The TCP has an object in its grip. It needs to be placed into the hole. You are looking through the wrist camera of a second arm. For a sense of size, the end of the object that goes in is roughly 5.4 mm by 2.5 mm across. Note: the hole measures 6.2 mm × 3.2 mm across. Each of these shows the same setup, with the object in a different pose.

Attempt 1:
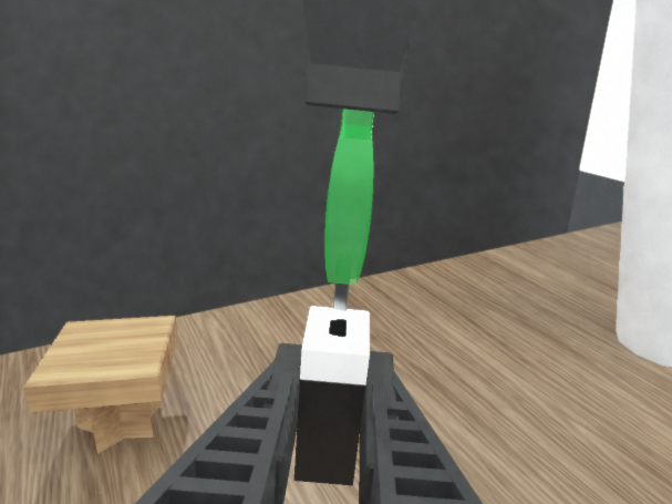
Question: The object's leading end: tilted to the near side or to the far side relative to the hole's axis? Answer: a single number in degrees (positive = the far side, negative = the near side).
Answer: 0.0

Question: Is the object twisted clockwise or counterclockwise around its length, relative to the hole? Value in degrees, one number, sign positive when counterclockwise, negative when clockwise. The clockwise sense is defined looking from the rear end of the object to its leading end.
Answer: 0.0

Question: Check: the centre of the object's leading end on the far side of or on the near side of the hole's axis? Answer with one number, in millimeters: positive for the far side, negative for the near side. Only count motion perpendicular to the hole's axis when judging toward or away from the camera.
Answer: 0.0

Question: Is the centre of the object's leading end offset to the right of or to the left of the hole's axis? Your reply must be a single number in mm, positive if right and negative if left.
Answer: 0.0
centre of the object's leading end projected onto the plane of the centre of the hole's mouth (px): (338,327)
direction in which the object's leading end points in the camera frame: [-0.09, 0.91, 0.40]
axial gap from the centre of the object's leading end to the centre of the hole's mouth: 5.0 mm

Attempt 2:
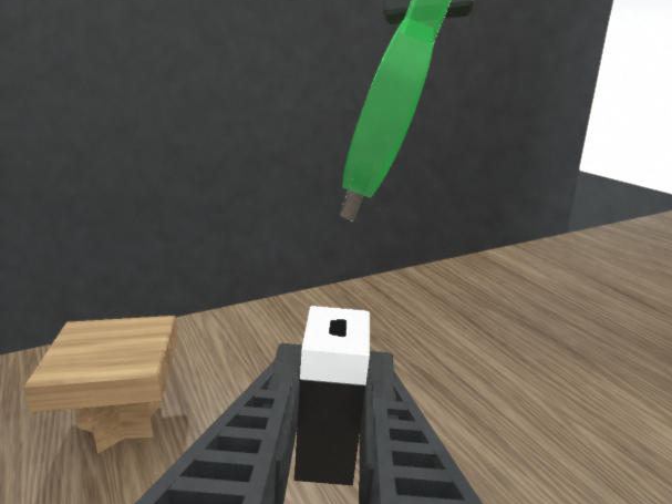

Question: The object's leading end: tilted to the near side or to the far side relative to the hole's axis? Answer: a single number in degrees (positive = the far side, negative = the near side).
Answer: 12.4

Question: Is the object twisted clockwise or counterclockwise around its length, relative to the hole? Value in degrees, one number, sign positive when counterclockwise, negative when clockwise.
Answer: -4.3

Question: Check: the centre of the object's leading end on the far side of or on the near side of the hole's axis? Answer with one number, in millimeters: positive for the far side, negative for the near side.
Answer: 2.4
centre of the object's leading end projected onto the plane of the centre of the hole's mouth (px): (338,320)
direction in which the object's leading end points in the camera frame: [-0.32, 0.76, 0.57]
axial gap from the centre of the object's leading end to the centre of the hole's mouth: 21.2 mm
